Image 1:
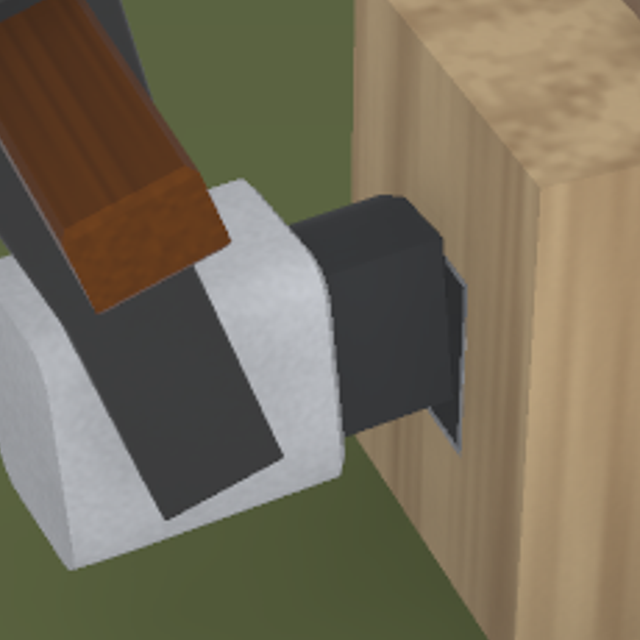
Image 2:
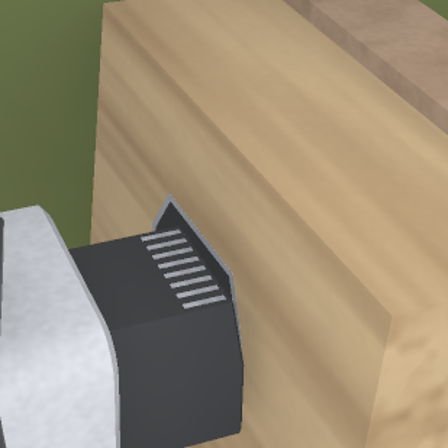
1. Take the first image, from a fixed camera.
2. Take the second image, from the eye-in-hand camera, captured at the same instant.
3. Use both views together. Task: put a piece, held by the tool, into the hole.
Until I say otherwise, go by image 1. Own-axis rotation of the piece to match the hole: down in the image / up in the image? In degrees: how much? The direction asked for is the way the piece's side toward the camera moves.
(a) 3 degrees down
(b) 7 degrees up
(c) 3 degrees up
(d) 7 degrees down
a

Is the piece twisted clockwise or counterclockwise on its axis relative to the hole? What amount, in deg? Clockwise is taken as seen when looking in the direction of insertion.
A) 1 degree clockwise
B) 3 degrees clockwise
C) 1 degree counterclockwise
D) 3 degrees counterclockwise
D

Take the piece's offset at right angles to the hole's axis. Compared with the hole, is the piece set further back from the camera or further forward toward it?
Further forward

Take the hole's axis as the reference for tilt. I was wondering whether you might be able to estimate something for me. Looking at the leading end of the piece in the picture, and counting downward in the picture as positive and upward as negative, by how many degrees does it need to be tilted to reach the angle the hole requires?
+5°

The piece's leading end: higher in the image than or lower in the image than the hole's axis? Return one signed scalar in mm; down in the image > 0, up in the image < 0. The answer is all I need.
-3.9
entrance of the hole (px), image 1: (432, 328)
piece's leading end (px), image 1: (418, 283)
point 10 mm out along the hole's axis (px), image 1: (320, 355)
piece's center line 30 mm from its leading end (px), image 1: (80, 399)
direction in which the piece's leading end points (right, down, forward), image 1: [0.90, -0.30, 0.31]
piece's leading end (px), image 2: (205, 316)
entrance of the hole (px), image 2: (193, 290)
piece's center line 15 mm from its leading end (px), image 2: (35, 356)
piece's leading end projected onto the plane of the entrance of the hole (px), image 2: (216, 314)
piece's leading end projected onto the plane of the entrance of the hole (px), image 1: (430, 280)

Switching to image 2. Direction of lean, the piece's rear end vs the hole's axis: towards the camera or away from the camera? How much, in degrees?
away, 5 degrees
